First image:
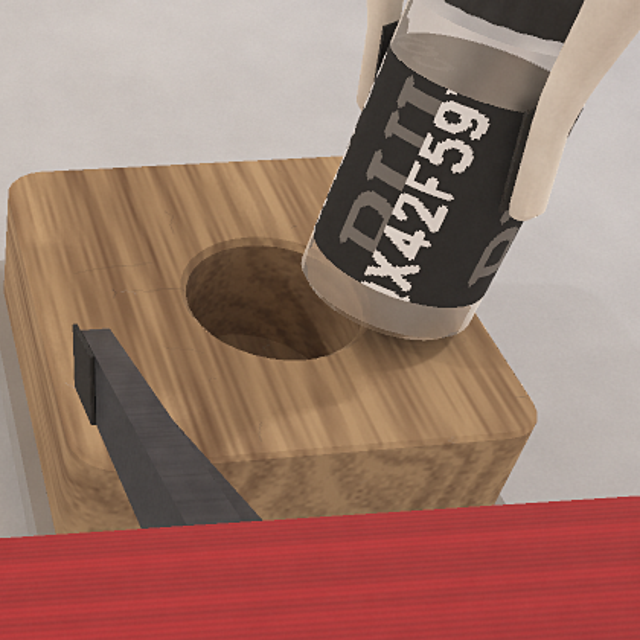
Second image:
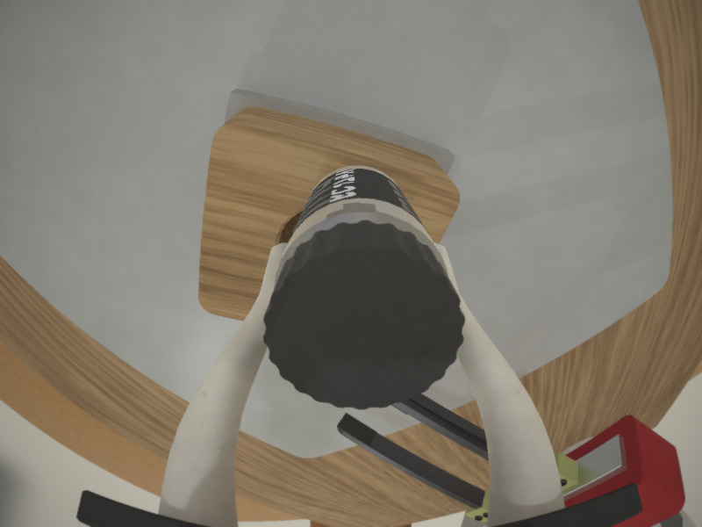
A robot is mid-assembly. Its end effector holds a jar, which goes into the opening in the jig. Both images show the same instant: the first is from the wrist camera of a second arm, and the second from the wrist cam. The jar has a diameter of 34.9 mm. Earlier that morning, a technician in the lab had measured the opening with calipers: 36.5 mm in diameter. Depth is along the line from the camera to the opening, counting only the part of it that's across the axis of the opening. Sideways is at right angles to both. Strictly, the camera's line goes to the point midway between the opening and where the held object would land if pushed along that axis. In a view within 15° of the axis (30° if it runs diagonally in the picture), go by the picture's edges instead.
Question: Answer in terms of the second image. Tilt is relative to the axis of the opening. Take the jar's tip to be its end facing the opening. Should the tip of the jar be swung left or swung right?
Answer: It should be swung left.

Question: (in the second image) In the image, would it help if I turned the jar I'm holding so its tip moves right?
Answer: No

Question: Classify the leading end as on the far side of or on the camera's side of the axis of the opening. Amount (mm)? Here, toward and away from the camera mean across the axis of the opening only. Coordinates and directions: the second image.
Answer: camera's side, 16.8 mm

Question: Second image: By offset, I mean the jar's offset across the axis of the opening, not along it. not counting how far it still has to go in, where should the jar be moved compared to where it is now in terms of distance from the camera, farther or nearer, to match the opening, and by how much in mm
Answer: farther, 16.8 mm

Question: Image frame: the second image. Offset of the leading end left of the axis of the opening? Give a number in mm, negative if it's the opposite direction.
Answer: -12.3

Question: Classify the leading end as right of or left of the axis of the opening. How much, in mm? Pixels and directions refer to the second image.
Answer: right, 12.3 mm

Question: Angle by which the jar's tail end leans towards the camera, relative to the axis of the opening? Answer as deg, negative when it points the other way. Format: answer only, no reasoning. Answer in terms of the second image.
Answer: 12.0

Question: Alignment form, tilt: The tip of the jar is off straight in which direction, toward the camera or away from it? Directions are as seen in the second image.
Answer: The tip is off straight by 12.0° away from the camera.
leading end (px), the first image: [381, 295]
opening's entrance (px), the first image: [274, 295]
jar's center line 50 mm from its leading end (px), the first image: [489, 63]
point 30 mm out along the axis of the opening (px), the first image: [306, 174]
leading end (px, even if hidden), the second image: [356, 213]
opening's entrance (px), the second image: [325, 249]
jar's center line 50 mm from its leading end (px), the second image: [361, 278]
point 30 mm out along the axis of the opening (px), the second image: [325, 302]
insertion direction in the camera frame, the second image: [-0.06, -0.60, 0.80]
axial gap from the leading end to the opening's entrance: 3.4 mm
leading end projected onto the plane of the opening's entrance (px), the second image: [356, 209]
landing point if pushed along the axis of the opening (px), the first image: [377, 307]

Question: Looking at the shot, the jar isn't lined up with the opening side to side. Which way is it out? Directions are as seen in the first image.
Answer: Right

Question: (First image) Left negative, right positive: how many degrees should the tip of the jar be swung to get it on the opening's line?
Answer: 5.9°
